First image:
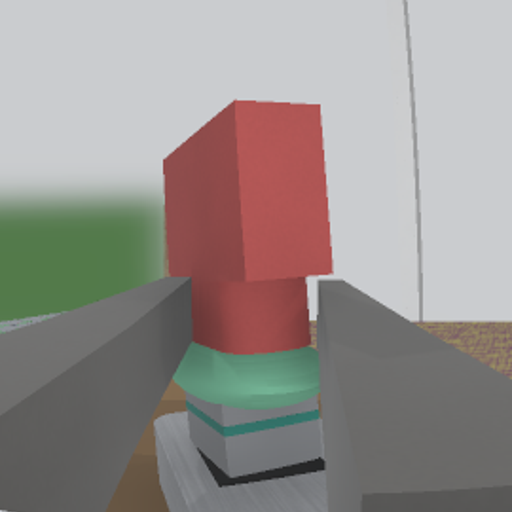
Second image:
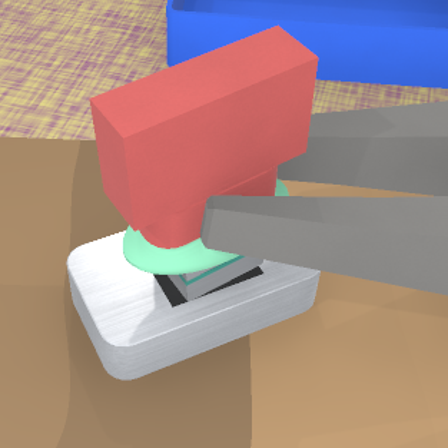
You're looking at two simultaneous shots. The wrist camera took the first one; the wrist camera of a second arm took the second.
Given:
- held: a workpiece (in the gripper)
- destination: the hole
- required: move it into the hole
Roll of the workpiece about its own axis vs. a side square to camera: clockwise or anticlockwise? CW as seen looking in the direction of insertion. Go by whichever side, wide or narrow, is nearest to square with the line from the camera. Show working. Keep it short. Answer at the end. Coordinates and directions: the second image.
Across its lower end, its midline runs from [171, 280] to [242, 244]
Square to the camera, that would run from [166, 262] to [249, 261]
So it's rolled about 32° anticlockwise
So: Anticlockwise
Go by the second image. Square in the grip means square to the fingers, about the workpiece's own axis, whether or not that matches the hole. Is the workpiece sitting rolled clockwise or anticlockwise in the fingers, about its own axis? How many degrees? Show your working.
Across its lower end, its midline runs from [171, 280] to [242, 244]
Square in the fingers, that would run from [166, 265] to [249, 258]
So it's rolled about 26° anticlockwise
So: Anticlockwise, 26 degrees
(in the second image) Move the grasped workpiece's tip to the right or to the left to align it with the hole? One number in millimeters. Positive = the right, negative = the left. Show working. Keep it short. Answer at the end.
Lower end at [207, 262], hole at [201, 263]
Gap along the axis ≈ 1.1 mm
Pushed straight in, it lands at [207, 264]
Its miss has a component of 6.3 px to the right
Scale that way ≈ 2.99 px/mm
Offset = 6.3 / 2.99 = 2.1 mm
So: -2.1
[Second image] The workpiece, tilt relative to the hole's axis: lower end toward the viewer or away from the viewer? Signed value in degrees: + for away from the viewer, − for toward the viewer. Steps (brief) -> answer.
Lower end at [207, 262]
50 mm back along its center line: [207, 149]
If it were straight, that would be at [213, 144]
The difference has a component of 5.3 px toward the viewer
At about 2.26 px/mm, that's 5.3 / 2.26 = 2.3 mm
Its rear end leans asin(2.3 / 50) = 3° that way, so its lower end points away from the viewer
So: 3
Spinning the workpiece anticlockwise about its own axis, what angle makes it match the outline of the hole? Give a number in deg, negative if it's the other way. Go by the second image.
-6
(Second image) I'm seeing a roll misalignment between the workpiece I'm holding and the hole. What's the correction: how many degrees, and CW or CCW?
6° CW
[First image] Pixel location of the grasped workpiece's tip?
[251, 451]
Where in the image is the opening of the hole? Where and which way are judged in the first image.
[256, 452]
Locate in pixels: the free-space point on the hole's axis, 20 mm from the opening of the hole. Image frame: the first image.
[252, 373]
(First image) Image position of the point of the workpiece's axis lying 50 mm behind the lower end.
[234, 241]
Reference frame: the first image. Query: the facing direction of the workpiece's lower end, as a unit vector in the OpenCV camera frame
[0.07, 1.00, -0.06]
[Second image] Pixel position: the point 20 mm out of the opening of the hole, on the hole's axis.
[203, 220]
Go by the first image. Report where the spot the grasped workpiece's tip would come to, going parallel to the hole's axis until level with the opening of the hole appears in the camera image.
[252, 455]
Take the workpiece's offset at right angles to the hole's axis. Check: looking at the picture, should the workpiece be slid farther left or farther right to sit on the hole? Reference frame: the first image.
Farther right
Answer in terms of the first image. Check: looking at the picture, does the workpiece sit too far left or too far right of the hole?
Too far left
